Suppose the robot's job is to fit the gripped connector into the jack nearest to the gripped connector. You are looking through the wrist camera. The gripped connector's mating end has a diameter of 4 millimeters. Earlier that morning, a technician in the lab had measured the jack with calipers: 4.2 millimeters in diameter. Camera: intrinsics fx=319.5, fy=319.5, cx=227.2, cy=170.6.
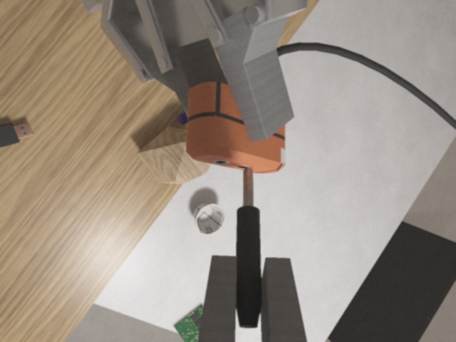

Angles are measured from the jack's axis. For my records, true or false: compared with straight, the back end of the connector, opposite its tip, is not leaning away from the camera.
True

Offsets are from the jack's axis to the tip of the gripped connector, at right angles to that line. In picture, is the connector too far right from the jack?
Yes
